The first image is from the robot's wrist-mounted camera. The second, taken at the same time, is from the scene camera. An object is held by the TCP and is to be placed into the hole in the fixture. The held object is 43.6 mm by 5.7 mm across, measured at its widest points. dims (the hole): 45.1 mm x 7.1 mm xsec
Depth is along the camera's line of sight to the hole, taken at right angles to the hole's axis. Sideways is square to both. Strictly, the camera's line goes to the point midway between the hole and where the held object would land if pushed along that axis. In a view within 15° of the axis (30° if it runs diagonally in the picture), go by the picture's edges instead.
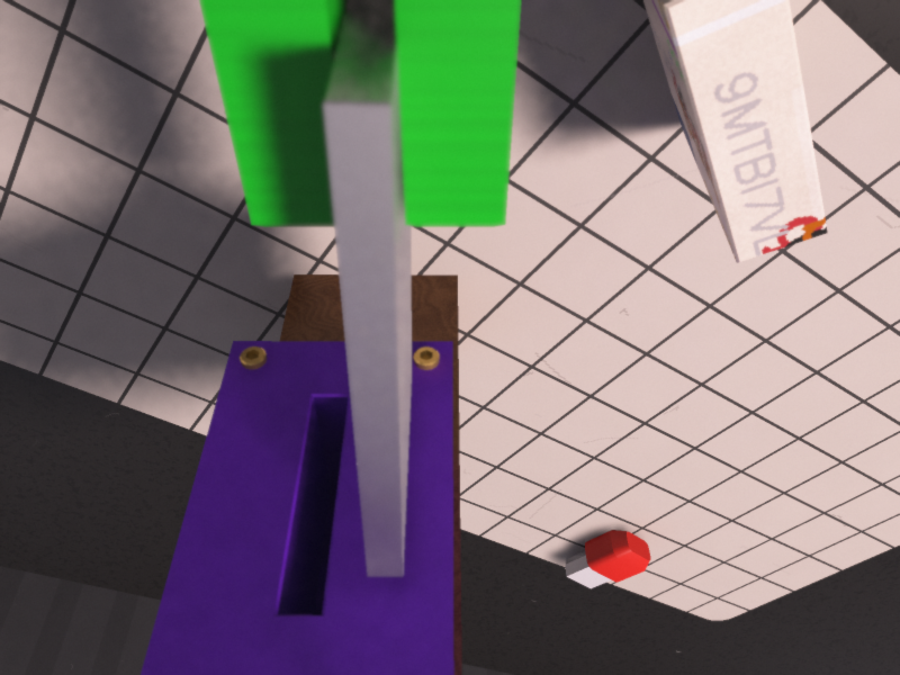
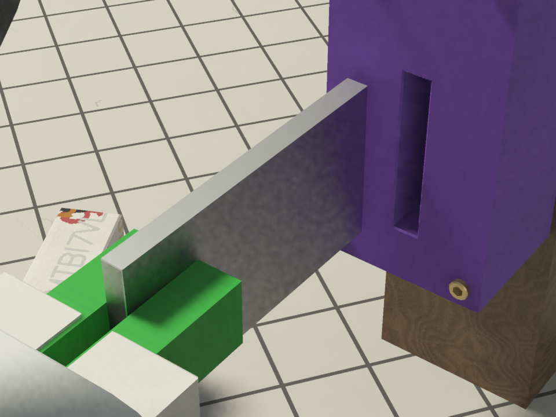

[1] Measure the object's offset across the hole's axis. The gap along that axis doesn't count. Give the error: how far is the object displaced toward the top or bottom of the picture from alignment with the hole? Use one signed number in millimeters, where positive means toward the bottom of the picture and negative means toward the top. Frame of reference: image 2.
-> -8.7 mm

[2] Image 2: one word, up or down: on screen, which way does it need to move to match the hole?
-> down

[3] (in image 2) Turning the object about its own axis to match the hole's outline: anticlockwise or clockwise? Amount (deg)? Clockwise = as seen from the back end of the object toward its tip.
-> 0 degrees

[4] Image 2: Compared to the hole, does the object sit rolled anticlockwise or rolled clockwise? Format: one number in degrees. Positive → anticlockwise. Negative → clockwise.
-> 0

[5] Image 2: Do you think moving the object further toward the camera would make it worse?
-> No

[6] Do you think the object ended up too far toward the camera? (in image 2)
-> No

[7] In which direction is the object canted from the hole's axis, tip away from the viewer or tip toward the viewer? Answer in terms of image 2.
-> toward

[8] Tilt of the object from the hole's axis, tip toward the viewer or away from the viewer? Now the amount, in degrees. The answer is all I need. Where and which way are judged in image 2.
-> toward, 2 degrees

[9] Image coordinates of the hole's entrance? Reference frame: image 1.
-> [316, 492]

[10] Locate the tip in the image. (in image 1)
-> [392, 465]

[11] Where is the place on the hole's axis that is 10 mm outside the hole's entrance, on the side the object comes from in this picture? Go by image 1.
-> [309, 460]

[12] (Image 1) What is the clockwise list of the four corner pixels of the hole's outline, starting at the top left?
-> [312, 395], [348, 395], [321, 613], [277, 613]

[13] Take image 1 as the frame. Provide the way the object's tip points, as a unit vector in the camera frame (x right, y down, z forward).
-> [-0.03, 0.71, 0.70]

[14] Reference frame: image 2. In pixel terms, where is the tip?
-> [355, 157]

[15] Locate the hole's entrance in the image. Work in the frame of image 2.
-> [410, 157]

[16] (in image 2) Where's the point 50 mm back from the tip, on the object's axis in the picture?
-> [223, 263]

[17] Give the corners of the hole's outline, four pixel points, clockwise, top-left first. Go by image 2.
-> [403, 72], [430, 81], [416, 237], [392, 226]

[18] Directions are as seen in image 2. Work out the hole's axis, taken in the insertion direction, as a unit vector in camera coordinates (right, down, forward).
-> [0.59, -0.49, 0.64]

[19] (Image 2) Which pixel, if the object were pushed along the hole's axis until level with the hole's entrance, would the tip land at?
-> [362, 151]

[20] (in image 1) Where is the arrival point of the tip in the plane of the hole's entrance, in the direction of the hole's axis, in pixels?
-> [393, 474]
